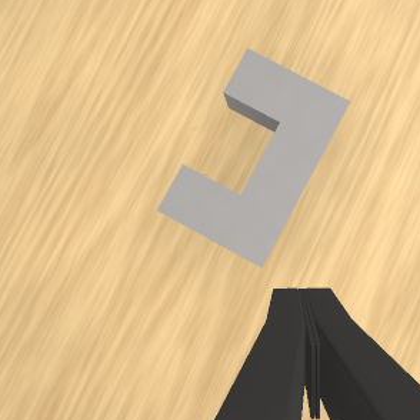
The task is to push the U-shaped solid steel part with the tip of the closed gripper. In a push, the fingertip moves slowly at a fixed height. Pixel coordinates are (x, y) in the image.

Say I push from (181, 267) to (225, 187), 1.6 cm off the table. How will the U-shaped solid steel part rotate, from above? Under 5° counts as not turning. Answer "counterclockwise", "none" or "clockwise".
clockwise
